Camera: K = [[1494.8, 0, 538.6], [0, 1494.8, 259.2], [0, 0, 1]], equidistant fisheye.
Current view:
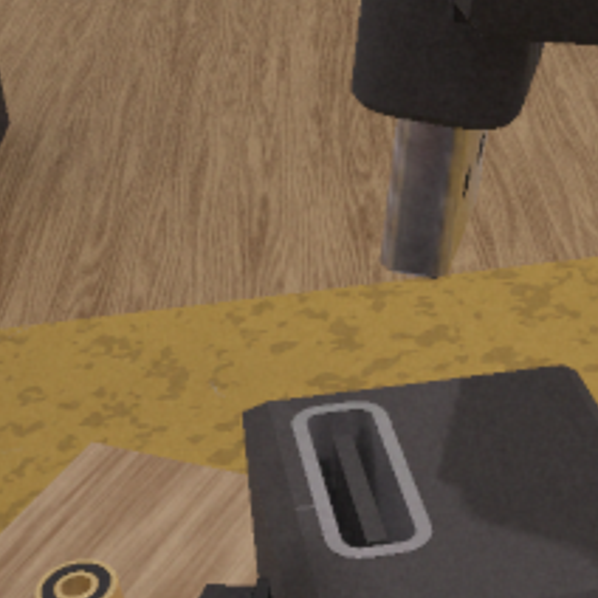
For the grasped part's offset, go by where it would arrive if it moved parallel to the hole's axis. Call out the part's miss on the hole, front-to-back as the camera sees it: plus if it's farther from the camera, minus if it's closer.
+8.4 mm

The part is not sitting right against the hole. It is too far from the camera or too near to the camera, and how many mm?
Too far from the camera, by 8.4 mm.

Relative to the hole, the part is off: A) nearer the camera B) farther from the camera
B

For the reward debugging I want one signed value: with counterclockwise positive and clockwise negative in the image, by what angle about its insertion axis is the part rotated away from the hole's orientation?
-22°

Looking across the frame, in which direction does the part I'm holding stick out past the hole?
To the right.

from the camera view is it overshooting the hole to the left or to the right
to the right

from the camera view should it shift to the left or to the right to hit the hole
to the left

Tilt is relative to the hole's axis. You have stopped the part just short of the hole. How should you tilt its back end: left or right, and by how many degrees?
Left, 7°

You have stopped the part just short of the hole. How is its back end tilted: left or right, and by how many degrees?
Right, 7°
